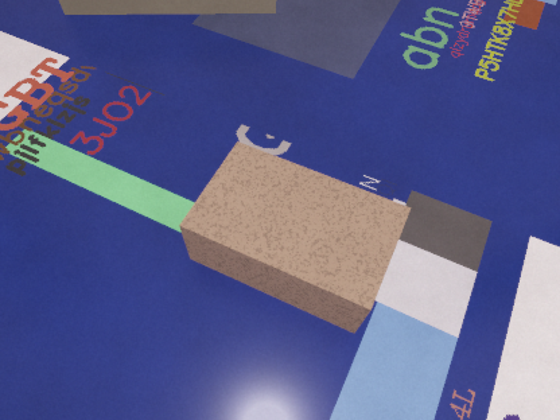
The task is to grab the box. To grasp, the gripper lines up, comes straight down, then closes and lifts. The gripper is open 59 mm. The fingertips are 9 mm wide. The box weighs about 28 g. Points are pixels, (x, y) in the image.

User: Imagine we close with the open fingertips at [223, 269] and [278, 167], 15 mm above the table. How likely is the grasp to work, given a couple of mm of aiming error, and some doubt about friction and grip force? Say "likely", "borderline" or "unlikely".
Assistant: likely
